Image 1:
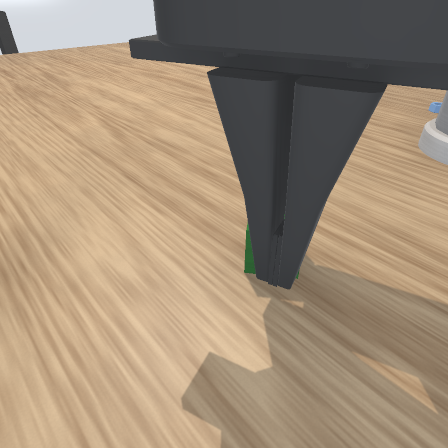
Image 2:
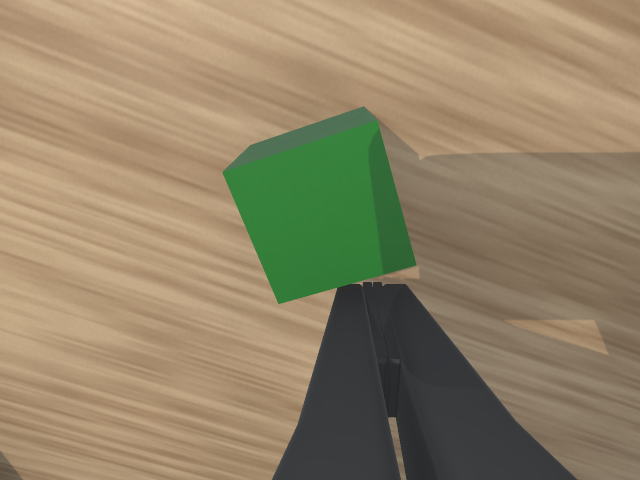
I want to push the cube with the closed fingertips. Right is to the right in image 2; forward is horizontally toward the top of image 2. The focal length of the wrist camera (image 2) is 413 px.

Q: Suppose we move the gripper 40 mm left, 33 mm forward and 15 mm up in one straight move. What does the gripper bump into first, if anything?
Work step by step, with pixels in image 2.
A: Path of the gripper's tip: (371, 305) to (159, 186)
Height above the table: 14 mm to 28 mm
After 6 mm, a finger hits the cube at (313, 293).
Answer: The cube

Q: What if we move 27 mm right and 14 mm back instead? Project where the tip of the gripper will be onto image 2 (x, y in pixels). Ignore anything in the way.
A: (475, 356)

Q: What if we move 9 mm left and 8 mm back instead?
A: (332, 333)

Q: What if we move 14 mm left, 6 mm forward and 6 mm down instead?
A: (312, 271)

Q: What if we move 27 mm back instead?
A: (366, 394)
